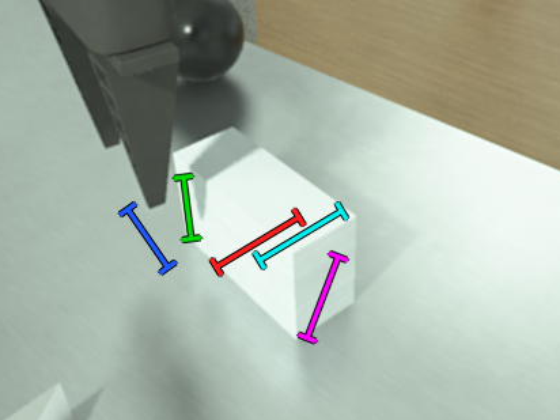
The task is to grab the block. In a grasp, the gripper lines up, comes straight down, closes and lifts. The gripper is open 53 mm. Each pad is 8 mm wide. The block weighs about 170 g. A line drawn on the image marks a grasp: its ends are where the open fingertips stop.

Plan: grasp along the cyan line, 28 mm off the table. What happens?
A finger hits the block on the way in.
